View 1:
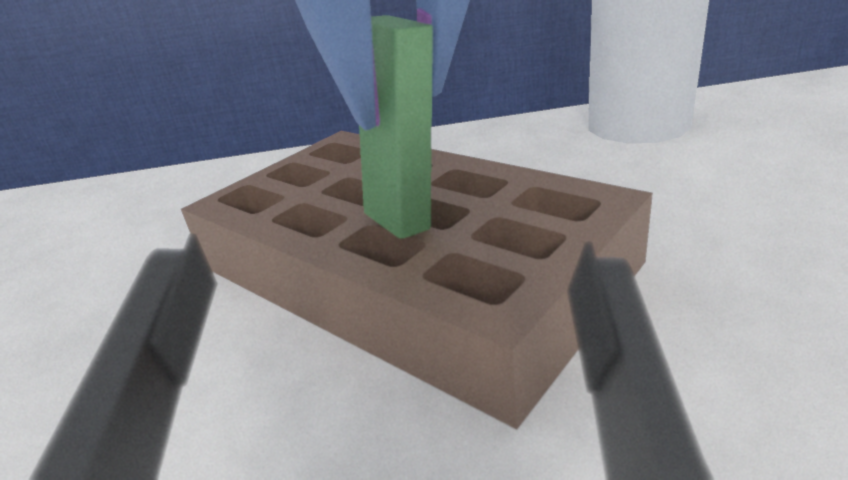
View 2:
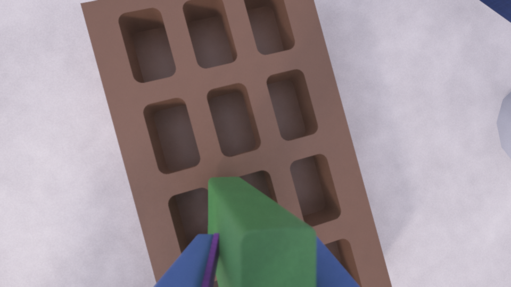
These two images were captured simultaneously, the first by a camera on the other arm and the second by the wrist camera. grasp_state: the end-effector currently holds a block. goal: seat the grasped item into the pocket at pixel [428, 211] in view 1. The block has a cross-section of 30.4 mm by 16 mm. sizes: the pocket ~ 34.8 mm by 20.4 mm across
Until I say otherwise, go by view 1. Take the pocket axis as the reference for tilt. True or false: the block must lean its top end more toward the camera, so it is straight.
True

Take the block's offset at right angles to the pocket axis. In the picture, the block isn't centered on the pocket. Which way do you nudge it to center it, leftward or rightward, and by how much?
Rightward, 14 mm

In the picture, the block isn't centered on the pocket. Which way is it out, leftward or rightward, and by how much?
Leftward, 14 mm

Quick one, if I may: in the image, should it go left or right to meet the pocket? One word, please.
right

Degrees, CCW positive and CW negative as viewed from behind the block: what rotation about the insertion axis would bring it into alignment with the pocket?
15.3°

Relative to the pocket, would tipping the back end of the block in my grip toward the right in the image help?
No

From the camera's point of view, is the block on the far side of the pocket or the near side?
The near side

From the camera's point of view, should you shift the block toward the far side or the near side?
The far side

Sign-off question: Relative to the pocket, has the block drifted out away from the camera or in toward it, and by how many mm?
In toward the camera, 8 mm
